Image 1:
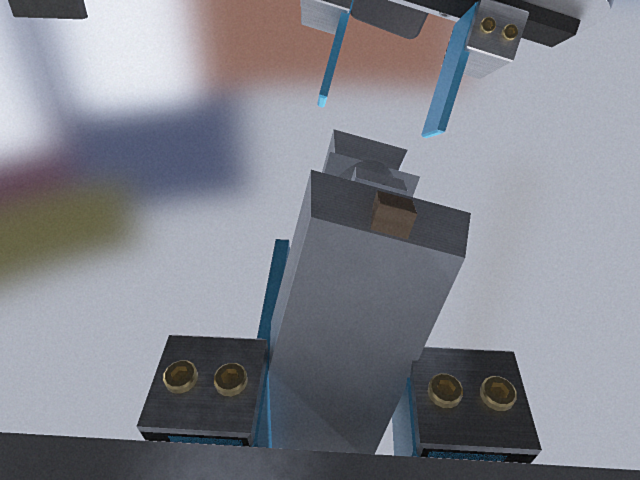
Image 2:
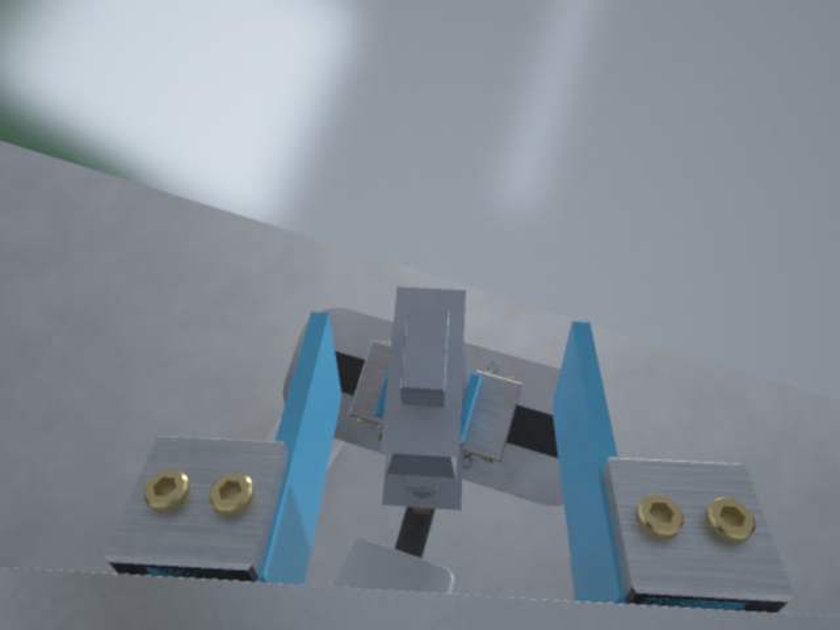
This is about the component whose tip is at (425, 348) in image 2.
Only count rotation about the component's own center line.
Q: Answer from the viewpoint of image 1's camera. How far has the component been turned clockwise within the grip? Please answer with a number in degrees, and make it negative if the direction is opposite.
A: 14

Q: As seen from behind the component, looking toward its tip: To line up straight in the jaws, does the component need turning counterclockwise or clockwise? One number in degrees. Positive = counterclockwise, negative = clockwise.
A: 14

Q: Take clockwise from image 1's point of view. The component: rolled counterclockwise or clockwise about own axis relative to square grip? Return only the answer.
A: Clockwise

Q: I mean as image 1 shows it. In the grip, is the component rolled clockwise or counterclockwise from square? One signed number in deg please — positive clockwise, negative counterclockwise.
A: 14
